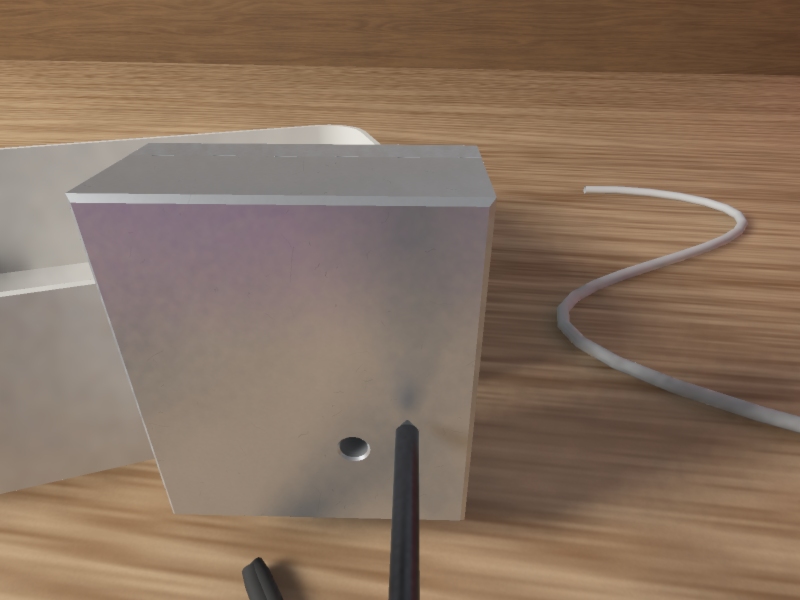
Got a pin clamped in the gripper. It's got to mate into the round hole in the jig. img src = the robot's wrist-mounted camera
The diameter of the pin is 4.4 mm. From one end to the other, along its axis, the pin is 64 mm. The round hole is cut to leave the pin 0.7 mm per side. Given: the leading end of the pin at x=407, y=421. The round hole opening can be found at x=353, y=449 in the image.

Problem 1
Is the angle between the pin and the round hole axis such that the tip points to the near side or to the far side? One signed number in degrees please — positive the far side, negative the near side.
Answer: -3.3
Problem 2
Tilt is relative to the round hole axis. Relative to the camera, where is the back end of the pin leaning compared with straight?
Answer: Away from the camera
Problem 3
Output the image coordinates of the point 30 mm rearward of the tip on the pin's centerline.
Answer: x=404, y=581
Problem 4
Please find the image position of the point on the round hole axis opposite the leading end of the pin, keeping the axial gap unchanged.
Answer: x=352, y=455
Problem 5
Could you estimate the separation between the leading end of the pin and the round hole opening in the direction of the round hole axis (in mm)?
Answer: 1.7 mm
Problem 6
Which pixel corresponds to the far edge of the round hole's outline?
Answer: x=353, y=459
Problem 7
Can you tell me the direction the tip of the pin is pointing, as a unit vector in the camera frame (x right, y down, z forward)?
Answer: [0.03, -0.56, 0.83]
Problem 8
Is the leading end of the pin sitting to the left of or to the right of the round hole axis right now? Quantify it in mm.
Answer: Right, 10.0 mm
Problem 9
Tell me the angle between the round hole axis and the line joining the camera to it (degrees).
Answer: 47.1 deg
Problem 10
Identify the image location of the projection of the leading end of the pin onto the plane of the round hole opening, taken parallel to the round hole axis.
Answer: x=407, y=415
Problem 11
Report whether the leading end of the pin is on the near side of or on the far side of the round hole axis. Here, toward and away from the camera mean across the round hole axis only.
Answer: Near side
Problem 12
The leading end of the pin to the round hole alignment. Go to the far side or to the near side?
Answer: Far side
